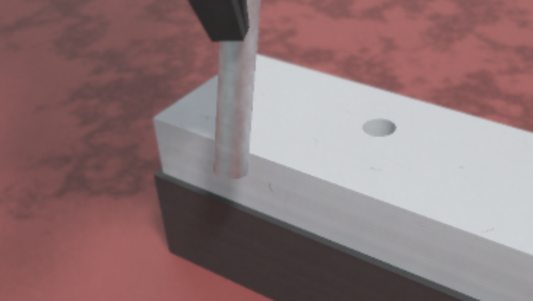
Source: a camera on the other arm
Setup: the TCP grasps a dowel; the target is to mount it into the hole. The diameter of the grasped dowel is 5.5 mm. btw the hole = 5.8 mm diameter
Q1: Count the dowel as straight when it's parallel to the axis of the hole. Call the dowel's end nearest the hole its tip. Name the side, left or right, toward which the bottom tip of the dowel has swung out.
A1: left
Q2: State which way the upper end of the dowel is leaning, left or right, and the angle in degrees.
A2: Right, 9 degrees
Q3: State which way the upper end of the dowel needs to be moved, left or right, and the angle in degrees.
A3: Left, 9 degrees
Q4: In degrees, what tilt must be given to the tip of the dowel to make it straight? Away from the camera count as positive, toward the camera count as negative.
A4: +7°
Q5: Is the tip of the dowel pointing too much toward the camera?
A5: Yes
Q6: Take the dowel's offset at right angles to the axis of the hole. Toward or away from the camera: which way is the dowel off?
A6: Toward the camera
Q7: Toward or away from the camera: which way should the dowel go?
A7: Away from the camera
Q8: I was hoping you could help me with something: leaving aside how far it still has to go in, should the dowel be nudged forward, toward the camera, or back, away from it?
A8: back
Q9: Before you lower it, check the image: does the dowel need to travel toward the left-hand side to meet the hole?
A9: No
